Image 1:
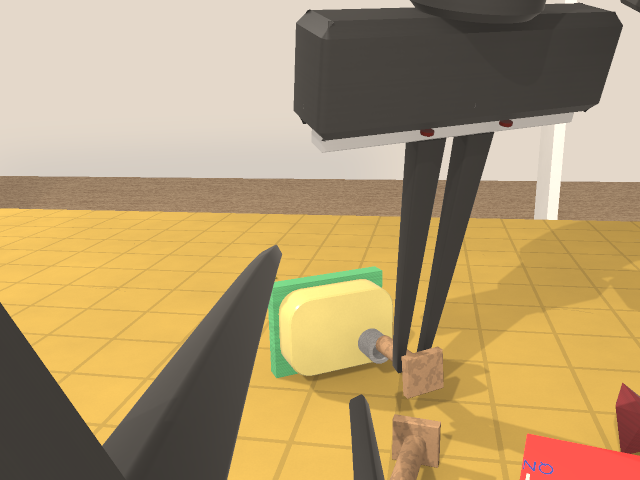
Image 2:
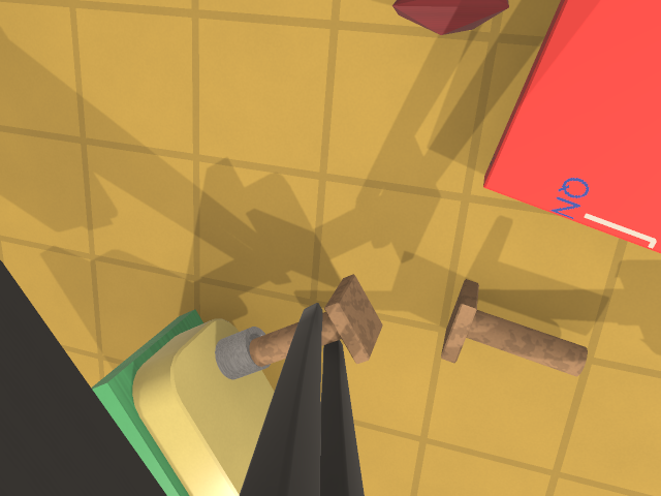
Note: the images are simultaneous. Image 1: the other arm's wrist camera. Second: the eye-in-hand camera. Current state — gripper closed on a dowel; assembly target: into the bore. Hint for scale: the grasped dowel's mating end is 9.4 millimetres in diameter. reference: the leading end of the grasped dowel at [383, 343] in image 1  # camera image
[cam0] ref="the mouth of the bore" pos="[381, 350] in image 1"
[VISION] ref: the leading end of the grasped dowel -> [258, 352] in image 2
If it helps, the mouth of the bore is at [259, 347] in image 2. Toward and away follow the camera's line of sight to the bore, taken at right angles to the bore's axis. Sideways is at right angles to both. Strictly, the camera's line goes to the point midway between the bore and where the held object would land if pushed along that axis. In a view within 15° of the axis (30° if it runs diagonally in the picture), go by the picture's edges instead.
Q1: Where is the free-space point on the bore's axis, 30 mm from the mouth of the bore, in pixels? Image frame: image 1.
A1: [411, 375]
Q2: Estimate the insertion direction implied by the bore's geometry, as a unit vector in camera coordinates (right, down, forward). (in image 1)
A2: [-0.40, -0.24, 0.89]
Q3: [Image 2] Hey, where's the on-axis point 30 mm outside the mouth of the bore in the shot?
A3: [334, 318]
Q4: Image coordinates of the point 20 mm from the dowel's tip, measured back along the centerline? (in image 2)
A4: [308, 334]
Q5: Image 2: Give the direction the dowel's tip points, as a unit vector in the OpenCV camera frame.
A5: [-0.83, 0.36, 0.43]
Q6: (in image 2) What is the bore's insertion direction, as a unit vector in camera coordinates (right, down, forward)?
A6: [-0.84, 0.37, 0.39]
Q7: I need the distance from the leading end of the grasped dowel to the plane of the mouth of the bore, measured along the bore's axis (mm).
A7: 2
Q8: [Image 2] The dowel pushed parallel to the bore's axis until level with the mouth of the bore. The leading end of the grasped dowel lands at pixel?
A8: [253, 354]
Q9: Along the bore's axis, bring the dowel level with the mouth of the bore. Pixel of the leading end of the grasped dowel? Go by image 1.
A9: [381, 342]
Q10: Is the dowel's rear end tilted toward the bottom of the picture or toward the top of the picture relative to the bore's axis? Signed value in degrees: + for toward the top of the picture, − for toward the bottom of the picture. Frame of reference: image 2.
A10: -1
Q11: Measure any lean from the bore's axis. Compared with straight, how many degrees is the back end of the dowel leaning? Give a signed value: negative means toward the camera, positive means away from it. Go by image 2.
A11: -2°
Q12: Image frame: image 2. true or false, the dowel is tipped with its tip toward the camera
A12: false
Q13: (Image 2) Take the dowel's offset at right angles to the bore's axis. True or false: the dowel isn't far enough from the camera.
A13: True
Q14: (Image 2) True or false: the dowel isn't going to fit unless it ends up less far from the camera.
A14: False
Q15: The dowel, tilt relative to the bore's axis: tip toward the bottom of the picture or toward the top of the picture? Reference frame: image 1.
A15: Down
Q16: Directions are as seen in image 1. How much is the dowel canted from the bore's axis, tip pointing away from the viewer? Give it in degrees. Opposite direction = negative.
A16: +1
